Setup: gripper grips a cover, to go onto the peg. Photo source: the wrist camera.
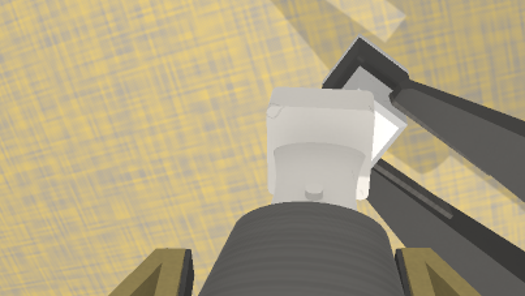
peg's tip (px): (364,132)
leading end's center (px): (321,132)
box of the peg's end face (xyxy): [330, 99, 398, 164]
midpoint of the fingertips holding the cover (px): (293,262)
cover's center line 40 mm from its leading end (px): (308,259)
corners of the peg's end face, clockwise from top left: (359,99), (398,128), (368,164), (330,136)
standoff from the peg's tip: 18 mm
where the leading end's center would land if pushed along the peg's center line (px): (327,107)

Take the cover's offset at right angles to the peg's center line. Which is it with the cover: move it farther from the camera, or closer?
Move it farther from the camera, 5 mm.

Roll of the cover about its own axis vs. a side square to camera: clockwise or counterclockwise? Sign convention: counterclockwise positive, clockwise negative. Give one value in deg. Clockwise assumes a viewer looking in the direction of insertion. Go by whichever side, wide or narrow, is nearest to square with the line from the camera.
3.5

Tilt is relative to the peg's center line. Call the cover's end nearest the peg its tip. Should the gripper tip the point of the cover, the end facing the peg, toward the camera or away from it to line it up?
Away from it

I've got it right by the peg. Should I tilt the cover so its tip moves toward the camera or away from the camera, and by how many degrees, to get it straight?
Tip away from the camera, 10.3°

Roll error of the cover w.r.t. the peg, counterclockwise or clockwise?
counterclockwise

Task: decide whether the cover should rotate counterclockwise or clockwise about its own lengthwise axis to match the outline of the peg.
clockwise

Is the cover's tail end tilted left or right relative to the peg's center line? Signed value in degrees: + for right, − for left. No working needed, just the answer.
2.2
